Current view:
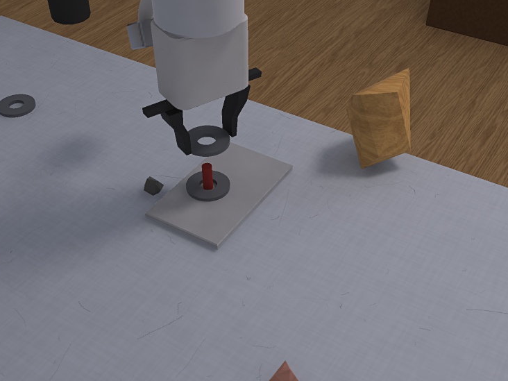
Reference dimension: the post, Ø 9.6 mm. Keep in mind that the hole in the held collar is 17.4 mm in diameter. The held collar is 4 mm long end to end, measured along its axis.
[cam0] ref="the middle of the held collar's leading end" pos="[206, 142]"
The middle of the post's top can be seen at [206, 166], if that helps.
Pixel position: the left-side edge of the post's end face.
[201, 166]
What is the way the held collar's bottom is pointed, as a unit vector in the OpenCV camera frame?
[0.01, 0.70, 0.72]
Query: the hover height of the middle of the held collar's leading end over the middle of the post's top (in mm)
27
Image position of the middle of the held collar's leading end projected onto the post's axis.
[205, 142]
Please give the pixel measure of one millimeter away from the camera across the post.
0.7
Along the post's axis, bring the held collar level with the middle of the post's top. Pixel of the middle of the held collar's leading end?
[208, 166]
